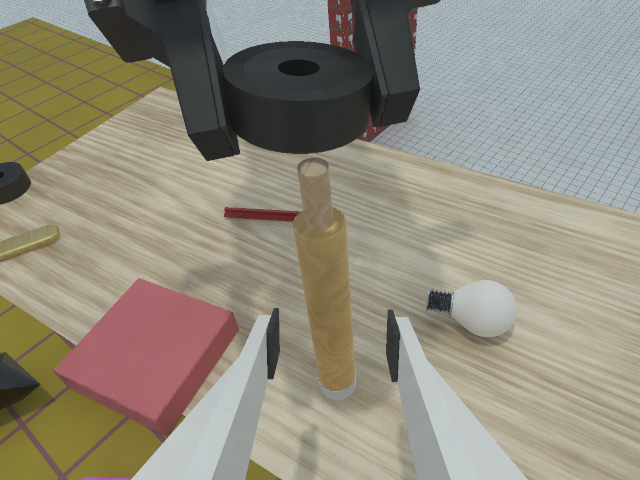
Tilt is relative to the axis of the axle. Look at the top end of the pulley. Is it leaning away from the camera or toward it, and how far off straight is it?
Away from the camera, 3 degrees

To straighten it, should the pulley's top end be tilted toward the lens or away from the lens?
Toward the lens, 3 degrees.

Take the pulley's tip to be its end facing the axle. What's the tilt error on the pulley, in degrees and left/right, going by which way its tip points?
7° left

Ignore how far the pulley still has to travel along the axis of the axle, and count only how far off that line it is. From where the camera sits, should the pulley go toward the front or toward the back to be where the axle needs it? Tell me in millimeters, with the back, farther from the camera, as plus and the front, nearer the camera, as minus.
+3.7 mm

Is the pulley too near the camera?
Yes

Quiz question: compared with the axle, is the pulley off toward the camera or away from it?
Toward it

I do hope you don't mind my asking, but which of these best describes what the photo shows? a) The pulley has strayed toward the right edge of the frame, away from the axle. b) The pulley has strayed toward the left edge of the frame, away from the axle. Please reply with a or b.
b

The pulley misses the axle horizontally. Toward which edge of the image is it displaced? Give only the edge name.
left

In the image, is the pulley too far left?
Yes
